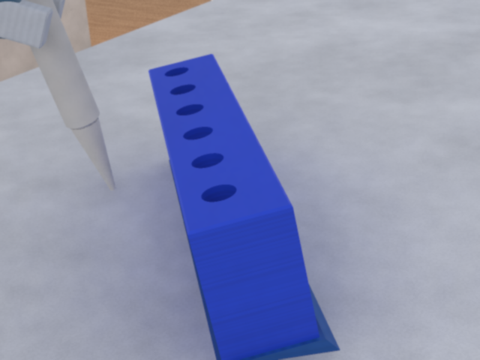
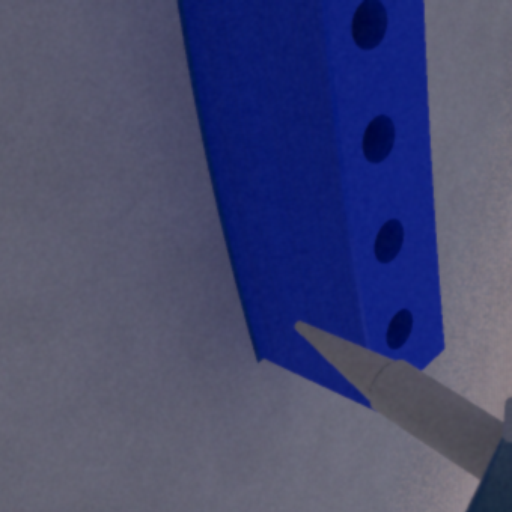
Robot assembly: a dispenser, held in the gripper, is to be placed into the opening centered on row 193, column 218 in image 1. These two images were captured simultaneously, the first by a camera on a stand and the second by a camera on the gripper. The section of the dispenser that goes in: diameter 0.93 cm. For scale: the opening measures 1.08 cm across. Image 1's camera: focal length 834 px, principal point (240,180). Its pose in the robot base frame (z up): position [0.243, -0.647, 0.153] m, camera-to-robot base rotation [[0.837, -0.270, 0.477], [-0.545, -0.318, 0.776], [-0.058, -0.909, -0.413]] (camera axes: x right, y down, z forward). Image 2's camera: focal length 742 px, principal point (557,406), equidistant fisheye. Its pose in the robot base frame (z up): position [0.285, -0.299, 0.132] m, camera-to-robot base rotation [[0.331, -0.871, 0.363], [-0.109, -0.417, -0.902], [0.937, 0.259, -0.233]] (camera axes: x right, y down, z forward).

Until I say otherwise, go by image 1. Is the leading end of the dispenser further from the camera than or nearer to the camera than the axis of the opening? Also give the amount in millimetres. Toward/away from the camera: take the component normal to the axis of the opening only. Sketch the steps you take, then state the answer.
Image 1: tip at (113,188), opening at (218,193)
Image 2: tip at (297,325), opening at (399,329)
Let g be the gap along the axis, d the offset away from image 1's camera, and s the offset to the right in image 1
s ≈ -30.9 mm
In image 1 it looks 9.3 mm out along the axis: 0.9 g + 0.43 d + 0.03 s = 9.3
In image 2 it looks -20.4 mm out along the axis: 0.84 g - 0.4 d + 0.37 s = -20.4
Solving: g = 0.3 mm, d = 23.1 mm
So: 23.1 mm further

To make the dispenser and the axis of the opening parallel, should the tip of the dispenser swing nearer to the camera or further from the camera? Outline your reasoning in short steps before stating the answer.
If it were straight, the dispenser would be seen about 66° from end-on
It's seen about 60° from end-on
Its tail end leans 66 - 60 = 6° nearer to the camera, so its tip points further from the camera
So: Nearer

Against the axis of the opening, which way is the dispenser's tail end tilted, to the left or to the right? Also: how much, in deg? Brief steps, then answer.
Tip at (113,188)
50 mm back along its center line: (52,50)
If it were straight, that would be at (67,39)
The difference has a component of 15.6 px to the left
At about 3.48 px/mm, that's 15.6 / 3.48 = 4.5 mm
Its tail end leans asin(4.5 / 50) = 5° that way, so its tip points to the right
So: 5° left

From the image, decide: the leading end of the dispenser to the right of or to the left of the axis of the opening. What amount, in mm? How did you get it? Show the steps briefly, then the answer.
Tip at (113,188), opening at (218,193)
Gap along the axis ≈ 0.3 mm
Pushed straight in, it lands at (113,189)
Its miss has a component of 100.6 px to the left
Scale that way ≈ 3.25 px/mm
Offset = 100.6 / 3.25 = 31.0 mm
So: 31.0 mm left
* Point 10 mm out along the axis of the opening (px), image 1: (211,163)
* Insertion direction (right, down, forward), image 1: [0.20, 0.88, 0.43]
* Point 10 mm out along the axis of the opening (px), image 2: (431,341)
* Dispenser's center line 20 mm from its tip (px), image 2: (365,369)
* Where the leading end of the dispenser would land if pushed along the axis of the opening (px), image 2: (297,324)

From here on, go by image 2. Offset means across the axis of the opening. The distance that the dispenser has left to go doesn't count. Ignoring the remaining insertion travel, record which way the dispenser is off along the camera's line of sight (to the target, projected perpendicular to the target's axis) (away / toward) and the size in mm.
Toward, 37.8 mm
